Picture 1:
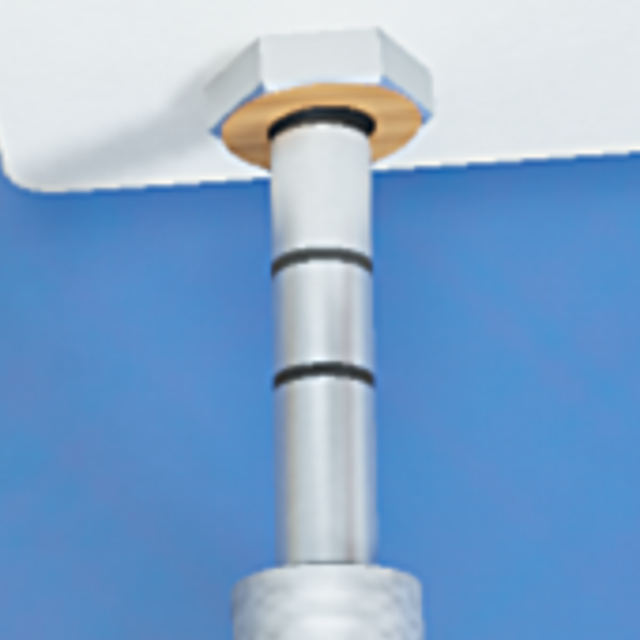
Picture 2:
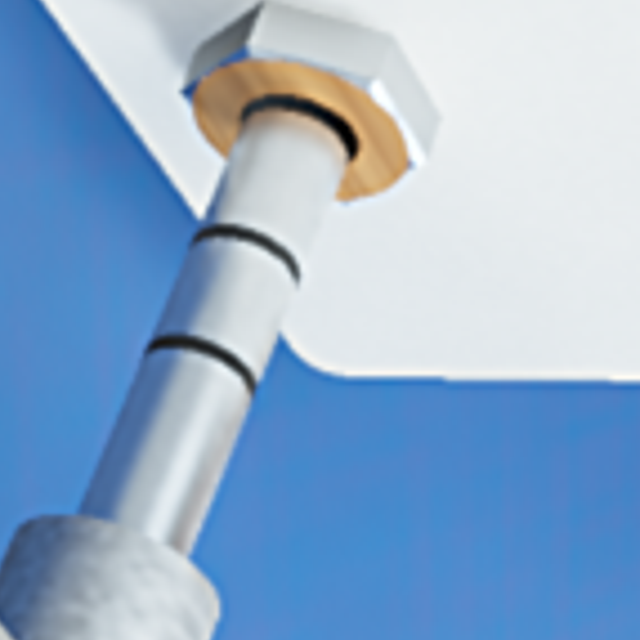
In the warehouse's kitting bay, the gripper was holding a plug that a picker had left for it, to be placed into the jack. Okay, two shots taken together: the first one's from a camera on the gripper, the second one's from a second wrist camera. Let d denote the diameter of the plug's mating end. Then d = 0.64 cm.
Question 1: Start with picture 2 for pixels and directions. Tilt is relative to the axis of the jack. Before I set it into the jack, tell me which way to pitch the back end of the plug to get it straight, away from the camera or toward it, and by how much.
Away from the camera by 3°
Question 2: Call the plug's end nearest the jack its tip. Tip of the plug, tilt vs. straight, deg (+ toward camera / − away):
-3°
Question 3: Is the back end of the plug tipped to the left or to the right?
left
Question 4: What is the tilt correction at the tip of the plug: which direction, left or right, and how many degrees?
Left, 2°
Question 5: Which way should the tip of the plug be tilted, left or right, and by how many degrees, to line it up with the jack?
Left, 2 degrees
